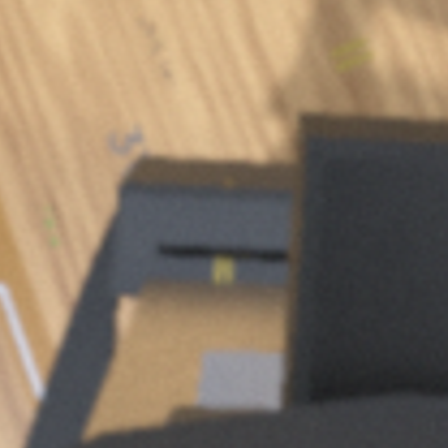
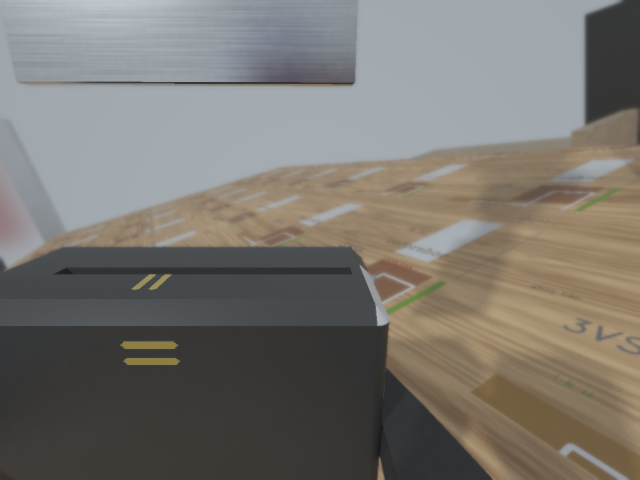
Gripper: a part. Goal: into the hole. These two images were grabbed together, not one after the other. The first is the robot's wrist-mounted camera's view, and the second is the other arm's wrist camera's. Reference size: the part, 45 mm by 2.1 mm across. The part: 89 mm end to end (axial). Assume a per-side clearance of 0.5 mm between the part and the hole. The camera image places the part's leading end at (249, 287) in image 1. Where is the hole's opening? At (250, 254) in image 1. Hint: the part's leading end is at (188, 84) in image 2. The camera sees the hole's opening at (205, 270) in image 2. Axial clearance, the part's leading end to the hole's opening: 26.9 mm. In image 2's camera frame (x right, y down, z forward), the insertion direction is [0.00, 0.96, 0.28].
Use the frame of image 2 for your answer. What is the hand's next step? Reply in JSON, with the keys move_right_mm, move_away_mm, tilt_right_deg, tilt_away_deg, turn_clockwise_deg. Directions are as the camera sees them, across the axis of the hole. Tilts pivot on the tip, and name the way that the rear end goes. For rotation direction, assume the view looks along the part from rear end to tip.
{"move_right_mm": -0.1, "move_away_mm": -0.3, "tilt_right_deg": 0, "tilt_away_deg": 0, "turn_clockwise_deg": 0}
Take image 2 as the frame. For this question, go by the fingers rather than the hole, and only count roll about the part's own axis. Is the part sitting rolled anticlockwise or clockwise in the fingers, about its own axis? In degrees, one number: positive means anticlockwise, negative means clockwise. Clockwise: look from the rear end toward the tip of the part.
0
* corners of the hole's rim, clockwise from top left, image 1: (157, 244), (343, 253), (342, 265), (156, 256)
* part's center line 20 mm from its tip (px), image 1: (247, 317)
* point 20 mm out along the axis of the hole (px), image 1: (249, 279)
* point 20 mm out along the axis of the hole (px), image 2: (192, 137)
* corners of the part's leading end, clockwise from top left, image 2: (16, 82), (355, 84), (353, 86), (28, 85)
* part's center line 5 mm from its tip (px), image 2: (184, 43)
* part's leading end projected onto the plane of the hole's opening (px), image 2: (205, 270)
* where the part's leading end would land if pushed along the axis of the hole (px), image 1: (250, 253)
